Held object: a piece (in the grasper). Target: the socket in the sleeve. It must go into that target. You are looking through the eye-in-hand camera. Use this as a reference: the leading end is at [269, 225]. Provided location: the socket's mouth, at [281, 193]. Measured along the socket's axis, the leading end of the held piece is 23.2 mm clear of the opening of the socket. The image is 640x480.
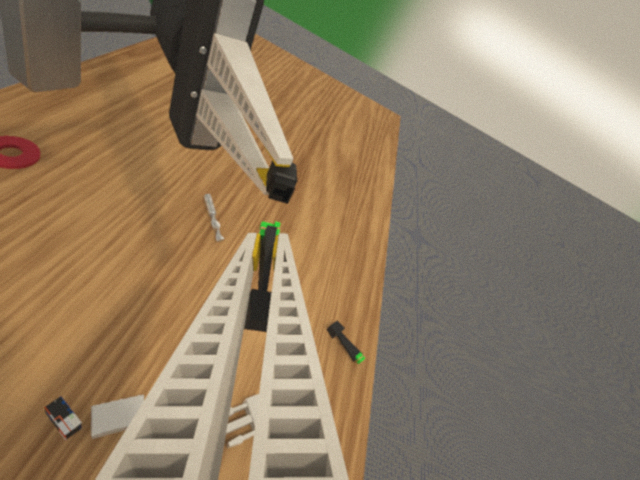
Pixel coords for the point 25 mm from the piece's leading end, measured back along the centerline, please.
[265, 267]
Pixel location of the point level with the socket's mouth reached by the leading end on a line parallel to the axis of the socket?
[270, 197]
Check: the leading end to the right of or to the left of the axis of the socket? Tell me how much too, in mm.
6.3 mm left
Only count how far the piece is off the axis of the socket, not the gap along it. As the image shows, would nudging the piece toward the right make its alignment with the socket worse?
No
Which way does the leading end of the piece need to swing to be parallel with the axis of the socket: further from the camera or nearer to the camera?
further
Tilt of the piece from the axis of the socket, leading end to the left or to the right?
right
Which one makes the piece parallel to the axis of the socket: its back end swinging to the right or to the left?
right
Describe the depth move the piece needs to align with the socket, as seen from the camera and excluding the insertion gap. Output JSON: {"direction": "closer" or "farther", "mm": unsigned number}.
{"direction": "closer", "mm": 3.4}
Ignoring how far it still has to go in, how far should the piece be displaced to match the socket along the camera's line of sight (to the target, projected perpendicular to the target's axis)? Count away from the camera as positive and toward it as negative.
-3.4 mm
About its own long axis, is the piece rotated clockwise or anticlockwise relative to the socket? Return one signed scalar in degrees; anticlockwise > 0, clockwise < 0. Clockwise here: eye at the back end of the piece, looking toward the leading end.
+3
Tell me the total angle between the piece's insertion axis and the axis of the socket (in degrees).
14
